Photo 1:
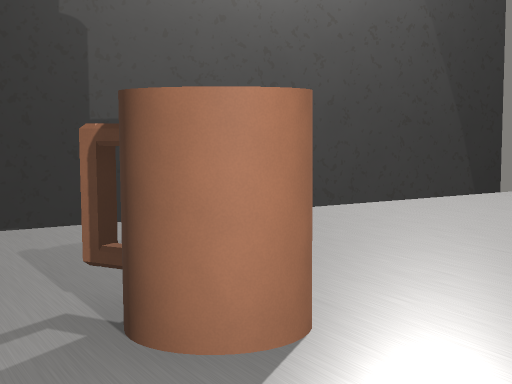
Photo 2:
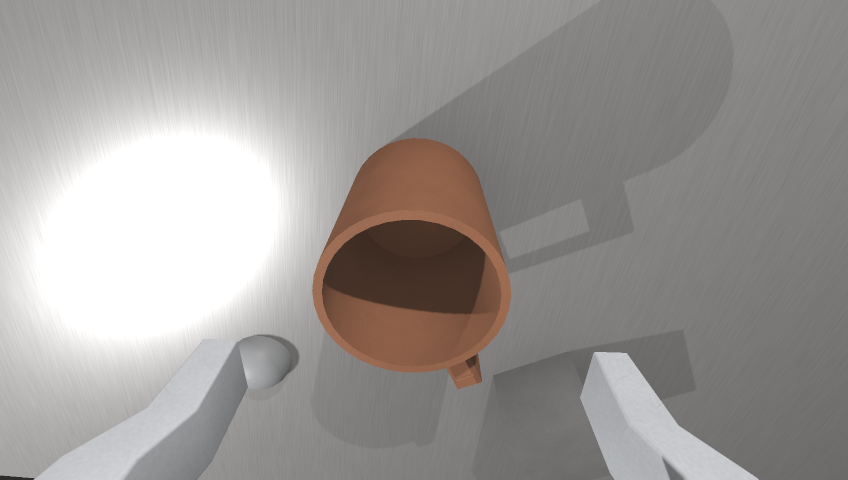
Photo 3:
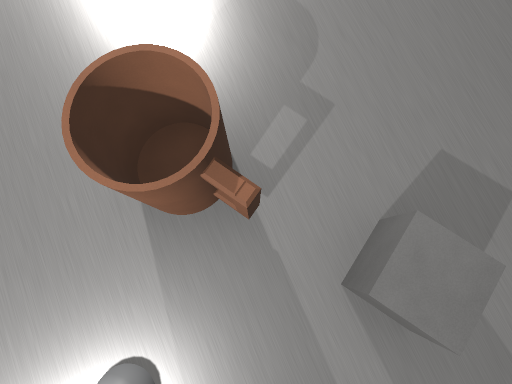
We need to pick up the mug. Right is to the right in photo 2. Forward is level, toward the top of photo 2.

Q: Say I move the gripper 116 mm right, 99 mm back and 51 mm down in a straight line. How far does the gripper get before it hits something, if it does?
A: All the way
